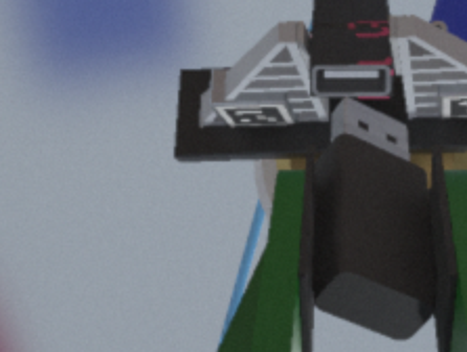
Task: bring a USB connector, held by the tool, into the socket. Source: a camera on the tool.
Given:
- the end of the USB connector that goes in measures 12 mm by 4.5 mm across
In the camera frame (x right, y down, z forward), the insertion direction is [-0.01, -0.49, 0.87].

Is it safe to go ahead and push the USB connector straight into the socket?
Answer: No. Swing the USB connector's tail end 4 degrees toward the viewer, pivoting on its leading end. Roll it 31 degrees anticlockwise, as seen from its tail end. Shift the USB connector 3 mm to the left. Then push it straight in.
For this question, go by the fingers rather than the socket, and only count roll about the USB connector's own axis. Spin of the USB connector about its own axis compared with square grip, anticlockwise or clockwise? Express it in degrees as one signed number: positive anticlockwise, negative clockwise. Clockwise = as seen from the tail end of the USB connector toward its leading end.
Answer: -31
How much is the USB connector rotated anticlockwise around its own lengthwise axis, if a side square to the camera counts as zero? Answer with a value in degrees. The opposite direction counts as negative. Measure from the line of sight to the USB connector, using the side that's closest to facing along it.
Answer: -33
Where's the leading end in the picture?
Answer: (369, 119)
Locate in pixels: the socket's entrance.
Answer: (351, 80)
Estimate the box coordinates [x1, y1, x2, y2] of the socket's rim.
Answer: [316, 68, 386, 92]
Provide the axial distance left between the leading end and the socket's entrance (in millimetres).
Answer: 12
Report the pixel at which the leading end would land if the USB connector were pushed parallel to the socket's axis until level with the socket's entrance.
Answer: (367, 80)
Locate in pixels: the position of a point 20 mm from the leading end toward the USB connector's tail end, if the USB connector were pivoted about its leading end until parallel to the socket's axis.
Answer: (373, 198)
